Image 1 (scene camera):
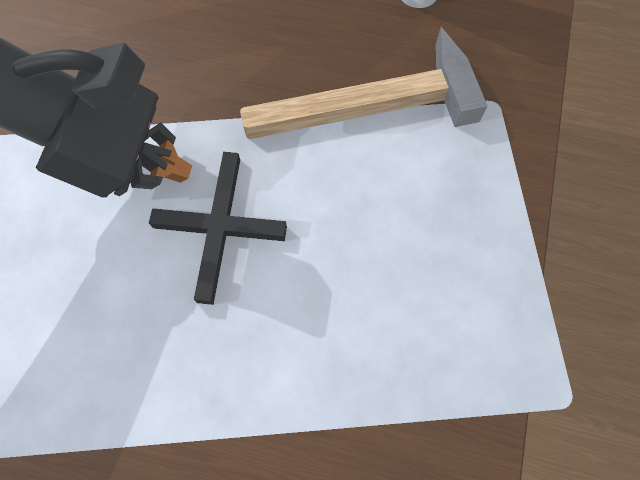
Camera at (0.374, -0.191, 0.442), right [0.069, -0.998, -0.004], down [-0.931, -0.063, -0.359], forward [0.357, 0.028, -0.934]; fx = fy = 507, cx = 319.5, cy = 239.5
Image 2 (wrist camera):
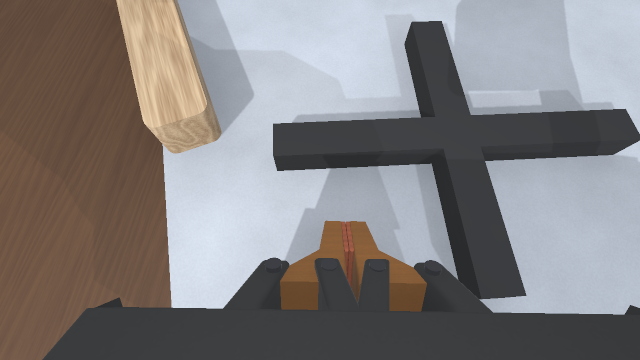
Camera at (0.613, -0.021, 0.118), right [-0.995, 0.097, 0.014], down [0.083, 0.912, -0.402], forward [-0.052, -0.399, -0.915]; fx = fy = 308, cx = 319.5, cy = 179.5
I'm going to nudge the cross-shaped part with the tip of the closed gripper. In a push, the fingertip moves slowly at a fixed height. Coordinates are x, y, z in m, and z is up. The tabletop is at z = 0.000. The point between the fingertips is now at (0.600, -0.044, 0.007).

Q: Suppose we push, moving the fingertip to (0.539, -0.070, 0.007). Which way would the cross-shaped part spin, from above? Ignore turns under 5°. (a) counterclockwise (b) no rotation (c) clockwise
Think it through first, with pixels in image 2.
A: The push goes from (344, 241) to (482, 163).
In image 2, it goes mostly right.
The center of mass is at (450, 140).
The push's line passes below the center of mass.
Pushing right, below the center of mass, turns it counterclockwise.
Answer: a

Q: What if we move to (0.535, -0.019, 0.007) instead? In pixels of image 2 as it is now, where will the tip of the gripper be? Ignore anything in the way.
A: (541, 296)

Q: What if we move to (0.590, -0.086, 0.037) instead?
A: (365, 92)

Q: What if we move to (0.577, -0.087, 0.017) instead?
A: (389, 122)
